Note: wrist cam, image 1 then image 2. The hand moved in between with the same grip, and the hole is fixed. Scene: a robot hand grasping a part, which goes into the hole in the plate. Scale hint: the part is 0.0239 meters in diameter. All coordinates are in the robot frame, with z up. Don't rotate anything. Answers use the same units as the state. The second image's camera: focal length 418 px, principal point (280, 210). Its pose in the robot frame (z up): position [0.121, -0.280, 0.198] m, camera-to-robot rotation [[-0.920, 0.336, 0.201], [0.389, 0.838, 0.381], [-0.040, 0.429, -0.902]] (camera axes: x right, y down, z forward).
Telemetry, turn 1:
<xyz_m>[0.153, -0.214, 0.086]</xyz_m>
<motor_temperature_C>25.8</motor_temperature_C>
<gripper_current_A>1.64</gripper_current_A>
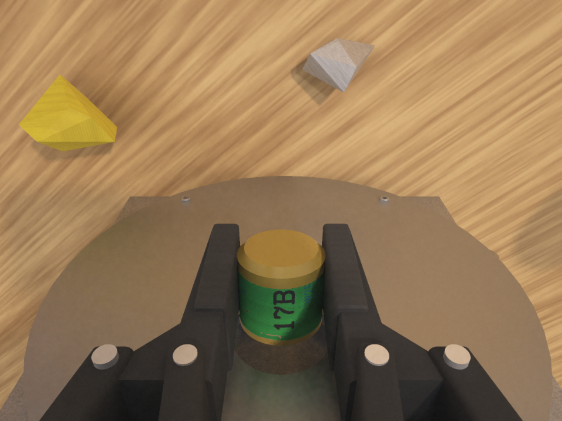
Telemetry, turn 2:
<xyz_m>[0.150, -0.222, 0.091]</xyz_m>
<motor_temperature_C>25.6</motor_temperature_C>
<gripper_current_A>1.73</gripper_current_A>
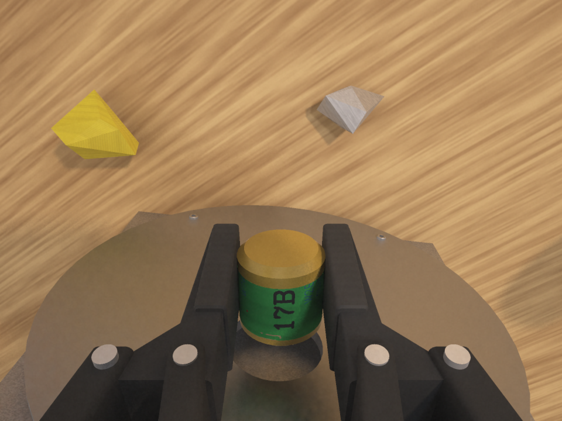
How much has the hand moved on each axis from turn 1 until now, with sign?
[-0.003, -0.008, 0.005]
